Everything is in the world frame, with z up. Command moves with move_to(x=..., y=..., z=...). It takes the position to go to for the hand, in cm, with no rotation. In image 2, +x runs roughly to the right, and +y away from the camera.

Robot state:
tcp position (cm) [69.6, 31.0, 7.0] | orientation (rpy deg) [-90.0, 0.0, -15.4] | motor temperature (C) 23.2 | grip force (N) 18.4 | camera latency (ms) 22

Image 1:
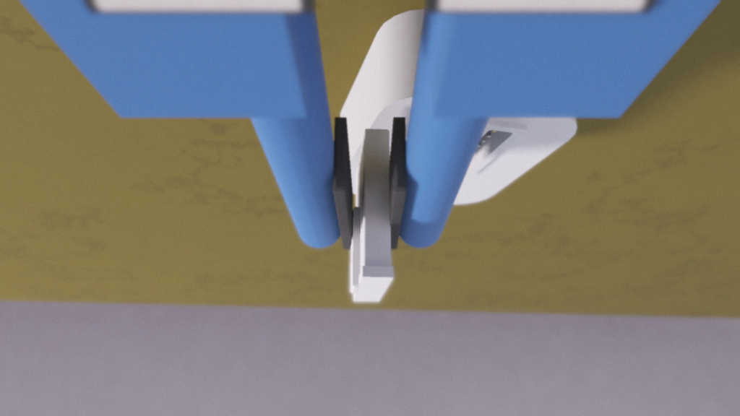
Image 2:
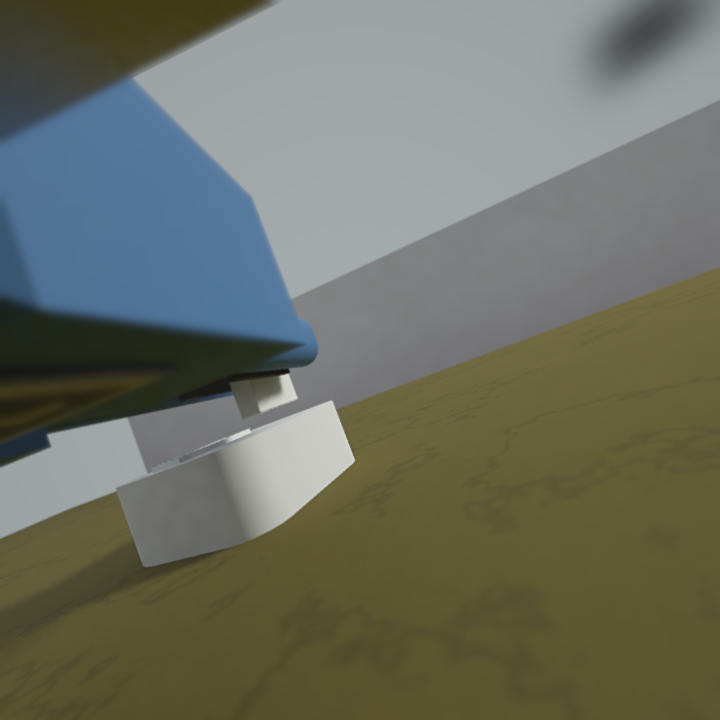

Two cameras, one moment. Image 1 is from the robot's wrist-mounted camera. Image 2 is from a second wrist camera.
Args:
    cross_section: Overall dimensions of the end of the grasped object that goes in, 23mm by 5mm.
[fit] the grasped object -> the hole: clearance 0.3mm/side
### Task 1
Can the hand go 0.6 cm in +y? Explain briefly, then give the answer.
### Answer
Now at [69.6, 31.0, 7.0]
Move by [0.0, 0.6, 0.0]
x: 69.6 + 0.0 = 69.6
y: 31.0 + 0.6 = 31.6
z: 7.0 + 0.0 = 7.0
Answer: move_to(x=69.6, y=31.6, z=7.0)
